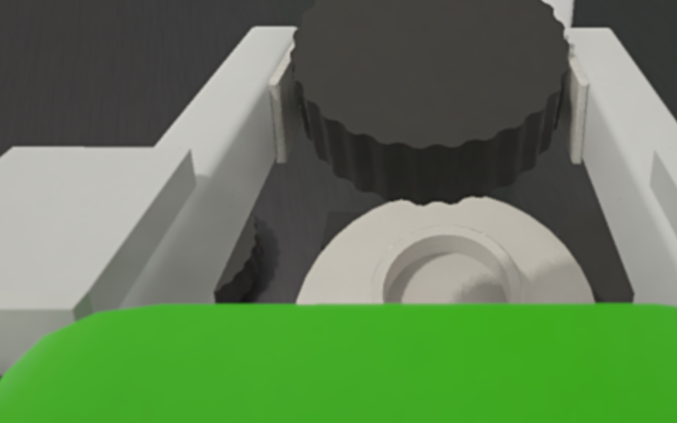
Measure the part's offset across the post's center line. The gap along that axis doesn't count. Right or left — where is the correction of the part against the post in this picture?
Right

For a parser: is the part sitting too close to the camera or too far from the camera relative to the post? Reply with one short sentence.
It is too close to the camera.
